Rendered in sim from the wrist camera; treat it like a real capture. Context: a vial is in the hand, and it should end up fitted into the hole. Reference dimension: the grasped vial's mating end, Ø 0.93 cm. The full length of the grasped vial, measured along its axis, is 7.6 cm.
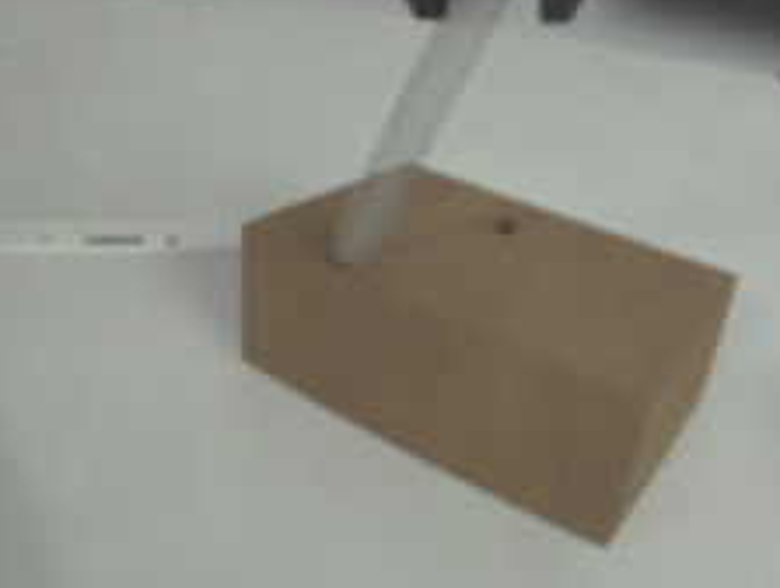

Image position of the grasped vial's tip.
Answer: (350, 252)

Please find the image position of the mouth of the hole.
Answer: (496, 226)

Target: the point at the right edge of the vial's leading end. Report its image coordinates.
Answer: (369, 259)

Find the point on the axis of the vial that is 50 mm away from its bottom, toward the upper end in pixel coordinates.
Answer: (452, 49)

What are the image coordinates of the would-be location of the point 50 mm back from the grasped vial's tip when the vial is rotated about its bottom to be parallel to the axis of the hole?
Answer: (373, 12)

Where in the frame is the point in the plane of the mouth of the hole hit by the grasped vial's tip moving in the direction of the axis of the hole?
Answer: (349, 263)

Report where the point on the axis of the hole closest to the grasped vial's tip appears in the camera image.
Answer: (497, 216)

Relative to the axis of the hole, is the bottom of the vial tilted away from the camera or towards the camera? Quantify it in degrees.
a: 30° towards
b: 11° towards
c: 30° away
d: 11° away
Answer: d

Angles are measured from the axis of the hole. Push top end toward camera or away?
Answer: away

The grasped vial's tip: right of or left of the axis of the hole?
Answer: left

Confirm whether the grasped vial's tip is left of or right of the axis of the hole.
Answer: left

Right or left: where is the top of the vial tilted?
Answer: right

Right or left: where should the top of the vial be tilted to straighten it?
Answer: left

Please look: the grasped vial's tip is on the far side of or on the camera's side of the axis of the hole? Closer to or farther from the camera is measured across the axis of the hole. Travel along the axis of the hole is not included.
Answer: camera's side

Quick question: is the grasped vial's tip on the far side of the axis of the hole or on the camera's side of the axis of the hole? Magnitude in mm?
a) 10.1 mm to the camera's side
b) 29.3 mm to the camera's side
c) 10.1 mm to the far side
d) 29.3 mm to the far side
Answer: b
